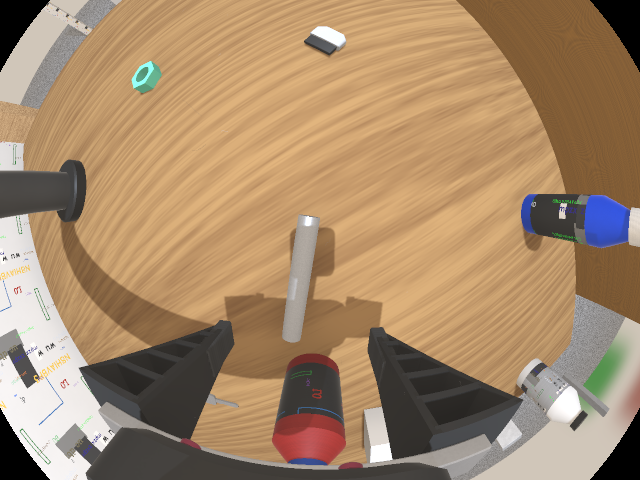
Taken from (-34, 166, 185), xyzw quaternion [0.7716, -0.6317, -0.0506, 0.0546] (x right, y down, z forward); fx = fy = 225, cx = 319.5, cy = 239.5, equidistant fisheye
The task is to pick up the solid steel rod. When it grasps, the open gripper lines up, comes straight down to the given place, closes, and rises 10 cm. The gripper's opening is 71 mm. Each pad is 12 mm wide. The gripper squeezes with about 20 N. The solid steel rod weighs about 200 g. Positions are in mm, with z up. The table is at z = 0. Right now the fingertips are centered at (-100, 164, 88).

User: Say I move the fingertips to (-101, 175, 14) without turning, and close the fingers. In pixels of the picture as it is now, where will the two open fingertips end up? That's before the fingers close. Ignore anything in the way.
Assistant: (252, 285) and (338, 288)

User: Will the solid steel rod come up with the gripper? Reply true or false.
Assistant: false
